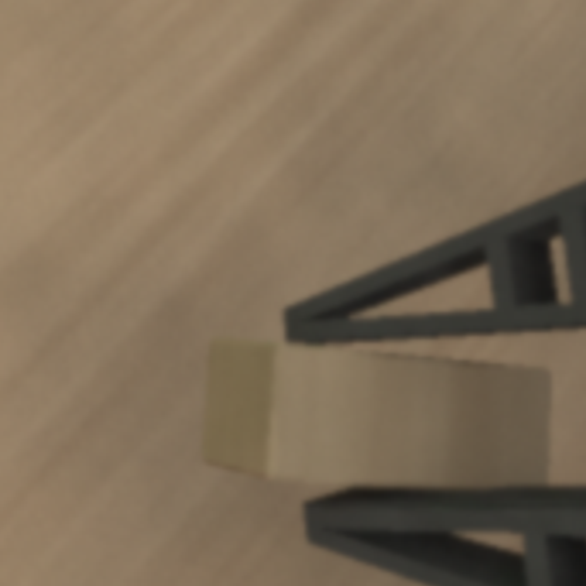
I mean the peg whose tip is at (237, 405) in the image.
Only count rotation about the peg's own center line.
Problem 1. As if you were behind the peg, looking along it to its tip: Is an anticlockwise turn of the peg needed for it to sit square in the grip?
no
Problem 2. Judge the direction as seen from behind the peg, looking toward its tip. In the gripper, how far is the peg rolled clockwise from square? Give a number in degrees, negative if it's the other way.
-5
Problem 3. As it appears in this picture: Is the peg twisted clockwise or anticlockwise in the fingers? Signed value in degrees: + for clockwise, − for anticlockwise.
5
